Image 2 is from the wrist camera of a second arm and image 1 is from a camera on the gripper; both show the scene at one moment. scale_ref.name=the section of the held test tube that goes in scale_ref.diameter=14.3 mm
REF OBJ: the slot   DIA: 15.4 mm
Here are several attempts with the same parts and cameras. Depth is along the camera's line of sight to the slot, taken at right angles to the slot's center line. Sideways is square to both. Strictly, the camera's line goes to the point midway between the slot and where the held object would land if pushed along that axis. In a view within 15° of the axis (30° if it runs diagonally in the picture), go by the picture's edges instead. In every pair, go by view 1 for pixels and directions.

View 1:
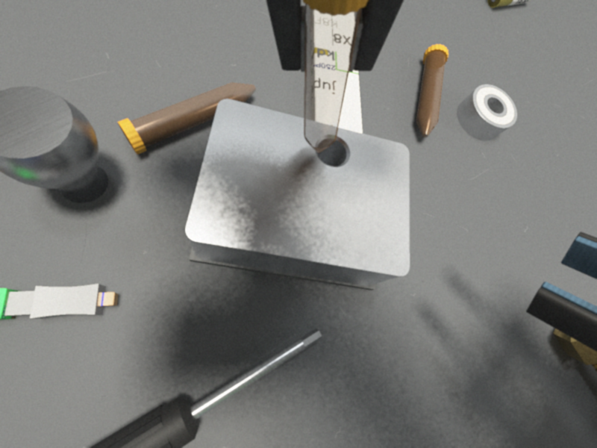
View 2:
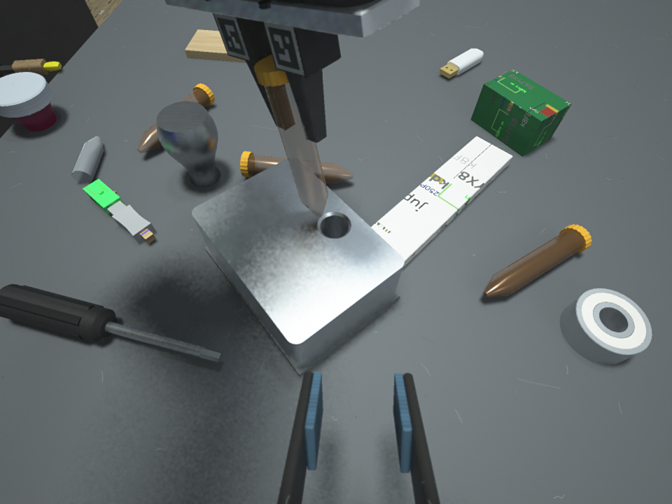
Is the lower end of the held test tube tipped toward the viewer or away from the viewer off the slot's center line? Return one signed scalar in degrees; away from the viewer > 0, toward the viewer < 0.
7.3

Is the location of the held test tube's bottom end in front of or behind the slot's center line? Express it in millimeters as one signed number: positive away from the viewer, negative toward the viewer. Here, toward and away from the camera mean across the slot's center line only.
-6
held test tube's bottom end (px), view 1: [318, 149]

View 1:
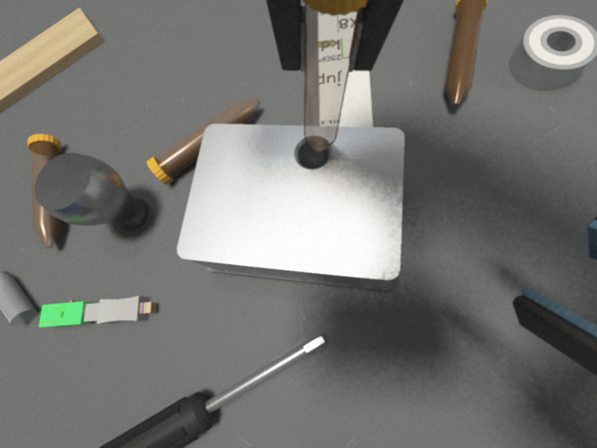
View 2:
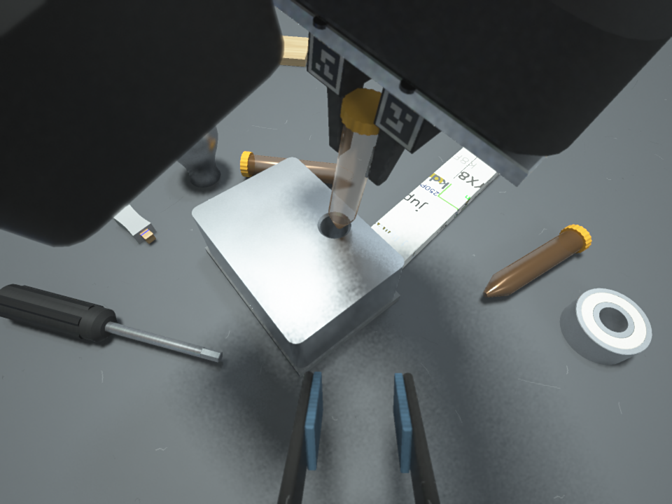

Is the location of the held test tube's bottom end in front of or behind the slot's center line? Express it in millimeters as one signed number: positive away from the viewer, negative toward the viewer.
0
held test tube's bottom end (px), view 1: [318, 149]

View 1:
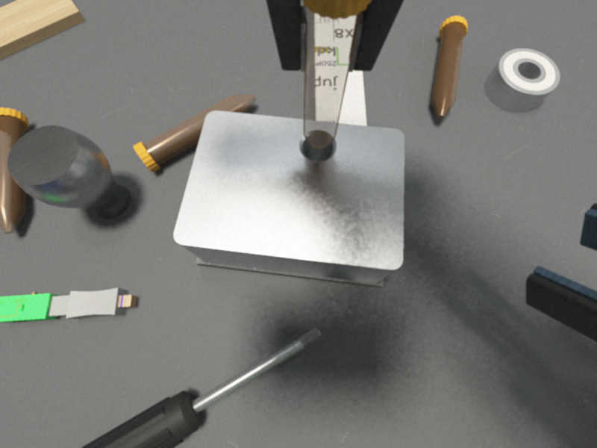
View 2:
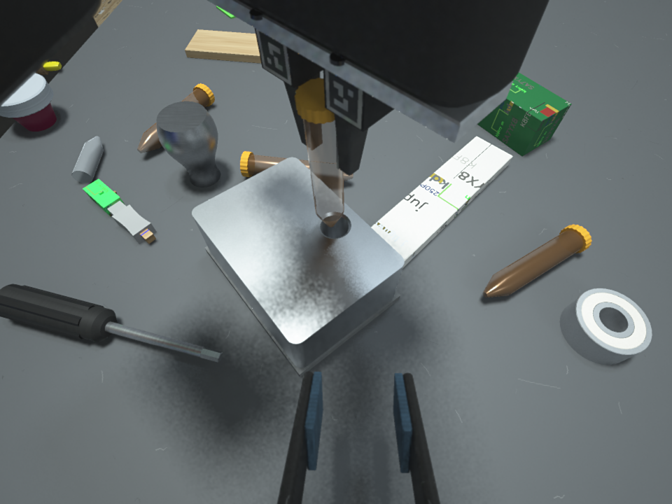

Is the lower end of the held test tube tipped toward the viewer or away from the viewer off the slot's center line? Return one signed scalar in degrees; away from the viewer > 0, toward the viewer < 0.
3.7

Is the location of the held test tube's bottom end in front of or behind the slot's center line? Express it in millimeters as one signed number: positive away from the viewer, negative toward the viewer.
-3
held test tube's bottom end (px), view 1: [318, 146]

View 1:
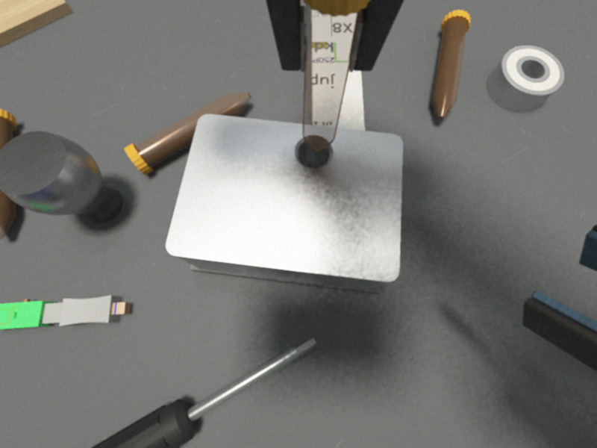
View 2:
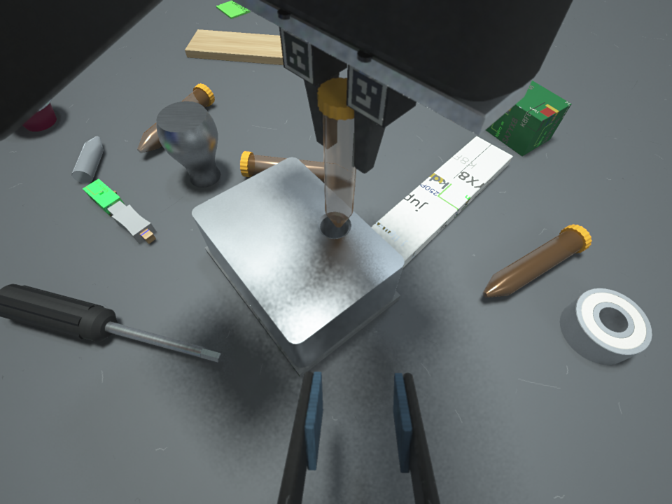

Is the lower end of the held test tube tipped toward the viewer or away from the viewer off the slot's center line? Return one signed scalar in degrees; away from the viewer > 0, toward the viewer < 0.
0.2

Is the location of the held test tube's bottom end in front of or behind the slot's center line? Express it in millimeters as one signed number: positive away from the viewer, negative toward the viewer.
2
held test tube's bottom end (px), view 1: [317, 148]

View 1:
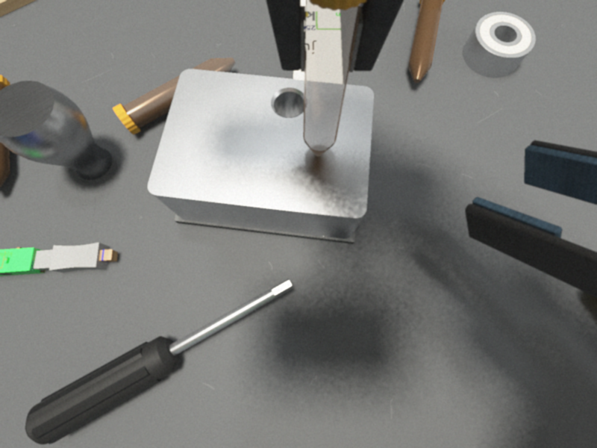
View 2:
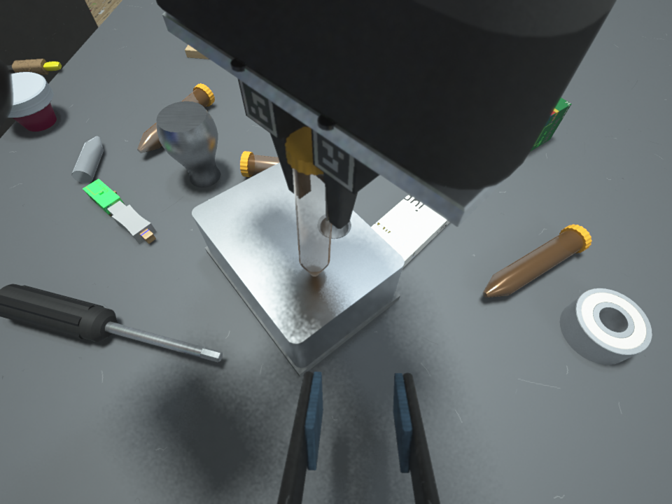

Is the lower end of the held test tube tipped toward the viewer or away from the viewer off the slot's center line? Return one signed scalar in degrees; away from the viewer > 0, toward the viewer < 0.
-2.4

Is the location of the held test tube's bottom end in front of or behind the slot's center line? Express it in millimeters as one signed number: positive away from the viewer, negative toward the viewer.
-28
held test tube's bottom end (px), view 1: [318, 152]

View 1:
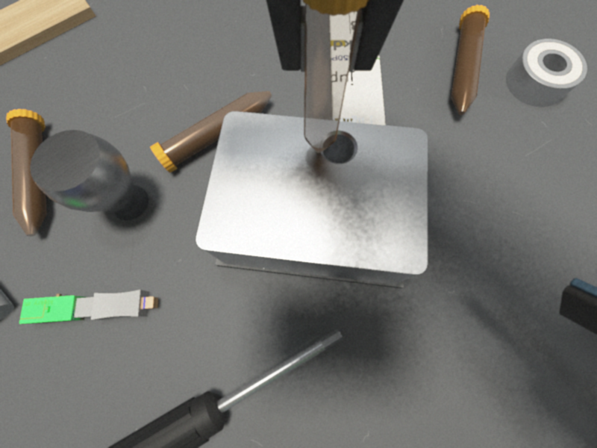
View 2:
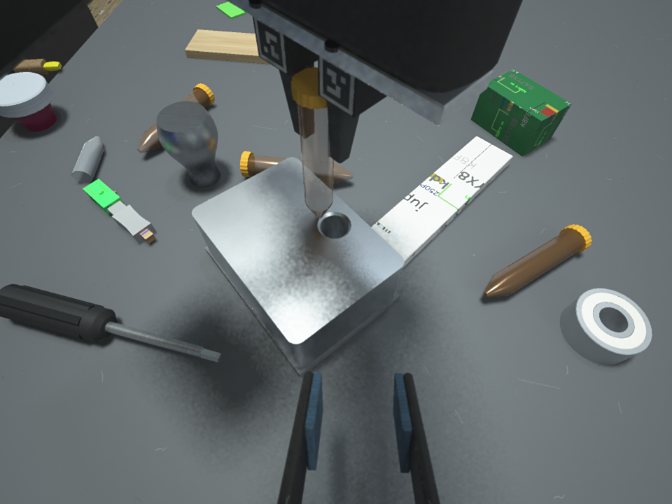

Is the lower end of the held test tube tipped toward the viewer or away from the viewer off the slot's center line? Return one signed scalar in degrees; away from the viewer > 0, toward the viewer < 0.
0.0

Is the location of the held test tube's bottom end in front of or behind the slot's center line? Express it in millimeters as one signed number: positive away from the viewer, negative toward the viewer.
-3
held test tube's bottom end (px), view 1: [318, 149]
